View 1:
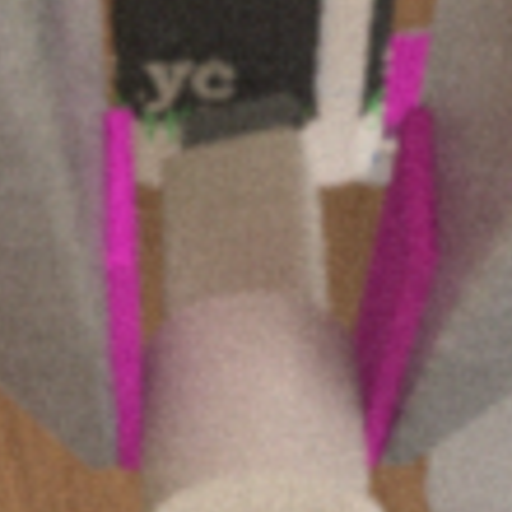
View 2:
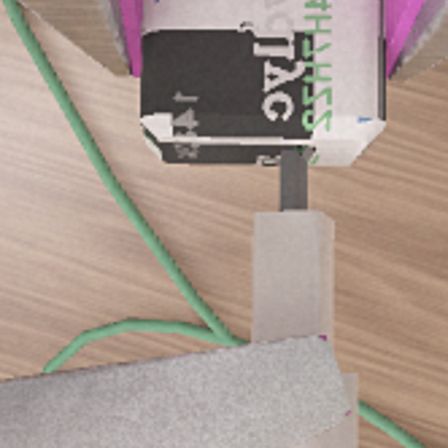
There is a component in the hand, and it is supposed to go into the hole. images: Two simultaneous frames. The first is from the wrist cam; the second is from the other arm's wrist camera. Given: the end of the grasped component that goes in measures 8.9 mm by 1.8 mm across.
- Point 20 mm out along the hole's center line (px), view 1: [263, 318]
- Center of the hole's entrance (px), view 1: [254, 119]

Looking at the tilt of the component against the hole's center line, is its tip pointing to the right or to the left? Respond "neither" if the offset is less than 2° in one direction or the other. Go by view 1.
neither
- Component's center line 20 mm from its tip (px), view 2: [293, 326]
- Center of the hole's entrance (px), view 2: [303, 153]
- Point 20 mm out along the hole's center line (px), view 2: [301, 325]
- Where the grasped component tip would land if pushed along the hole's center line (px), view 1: [237, 111]
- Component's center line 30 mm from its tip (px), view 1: [251, 423]

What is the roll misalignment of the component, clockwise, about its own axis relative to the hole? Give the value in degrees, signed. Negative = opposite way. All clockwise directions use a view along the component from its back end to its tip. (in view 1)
-15.9

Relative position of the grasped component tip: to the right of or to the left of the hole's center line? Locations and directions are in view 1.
Left

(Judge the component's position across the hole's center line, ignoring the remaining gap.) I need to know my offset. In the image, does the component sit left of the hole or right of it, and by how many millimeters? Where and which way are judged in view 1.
Left of it, 1.2 mm
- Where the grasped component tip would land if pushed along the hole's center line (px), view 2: [295, 155]
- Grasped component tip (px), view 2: [295, 156]
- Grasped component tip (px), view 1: [238, 112]

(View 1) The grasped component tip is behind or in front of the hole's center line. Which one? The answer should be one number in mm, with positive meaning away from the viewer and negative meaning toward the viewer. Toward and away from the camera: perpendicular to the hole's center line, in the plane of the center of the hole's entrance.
-0.9
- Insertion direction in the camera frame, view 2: [0.02, -0.99, 0.11]

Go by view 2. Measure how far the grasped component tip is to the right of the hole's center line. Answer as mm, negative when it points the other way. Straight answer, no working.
-0.9

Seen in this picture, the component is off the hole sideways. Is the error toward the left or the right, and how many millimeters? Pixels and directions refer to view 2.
Toward the left, 0.9 mm
